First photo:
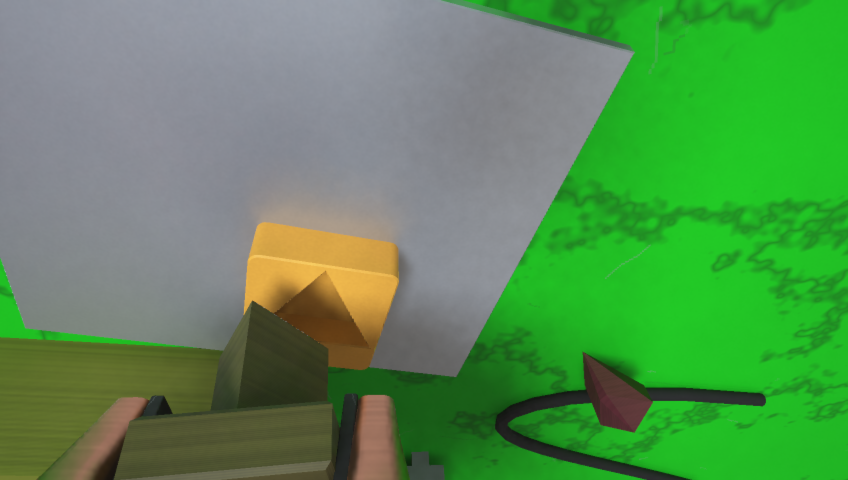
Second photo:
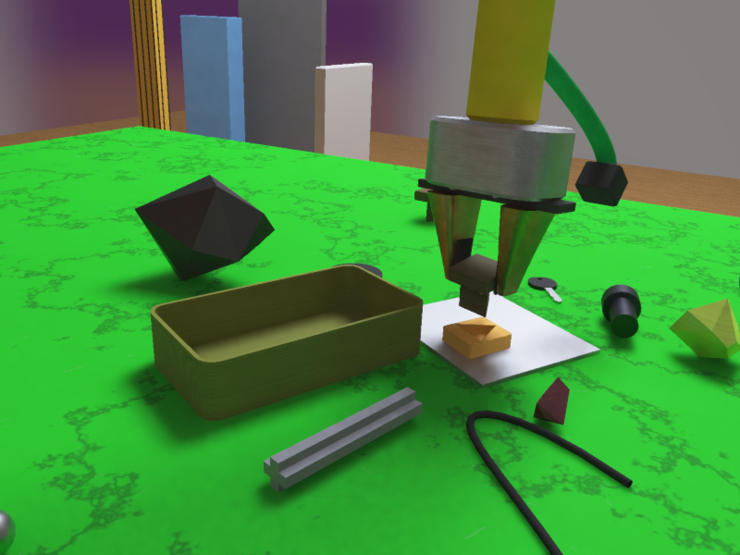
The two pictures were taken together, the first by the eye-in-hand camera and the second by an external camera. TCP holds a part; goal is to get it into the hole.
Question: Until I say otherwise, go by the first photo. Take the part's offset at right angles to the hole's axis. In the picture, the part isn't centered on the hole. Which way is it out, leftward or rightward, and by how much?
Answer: Leftward, 9.7 mm
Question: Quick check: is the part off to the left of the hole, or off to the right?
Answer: It's off to the left.
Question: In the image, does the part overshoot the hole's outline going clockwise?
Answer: No.
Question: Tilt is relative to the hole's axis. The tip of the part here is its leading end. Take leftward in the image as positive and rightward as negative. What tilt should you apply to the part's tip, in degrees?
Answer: -4°
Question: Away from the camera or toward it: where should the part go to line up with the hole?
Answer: Away from it
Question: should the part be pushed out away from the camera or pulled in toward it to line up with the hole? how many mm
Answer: pushed out away from the camera, 7.0 mm
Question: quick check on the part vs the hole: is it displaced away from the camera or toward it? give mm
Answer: toward the camera, 7.0 mm
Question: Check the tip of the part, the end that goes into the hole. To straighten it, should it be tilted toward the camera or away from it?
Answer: Away from it
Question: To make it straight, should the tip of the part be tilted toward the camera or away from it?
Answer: The tip should be tilted 5° away from the camera.
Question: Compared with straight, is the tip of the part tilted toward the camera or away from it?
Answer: The tip is tilted 5° toward the camera.
